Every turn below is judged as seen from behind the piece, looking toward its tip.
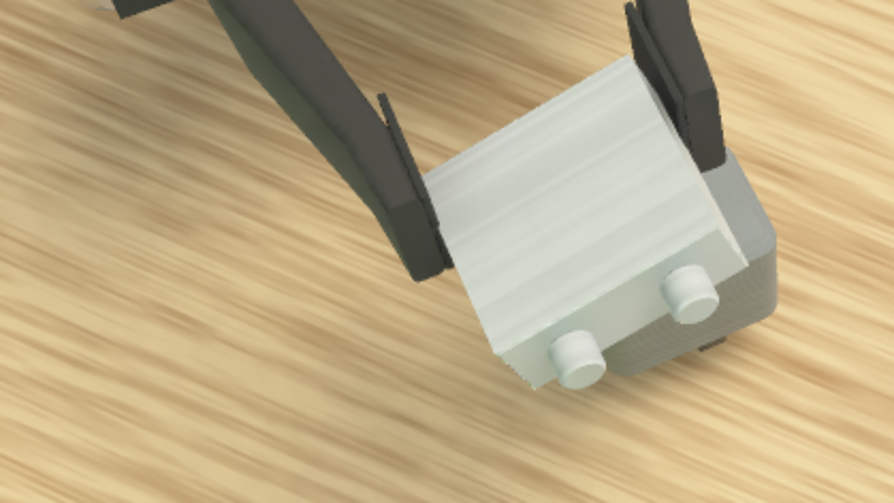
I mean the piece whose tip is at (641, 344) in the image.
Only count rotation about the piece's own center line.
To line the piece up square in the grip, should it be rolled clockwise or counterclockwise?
counterclockwise
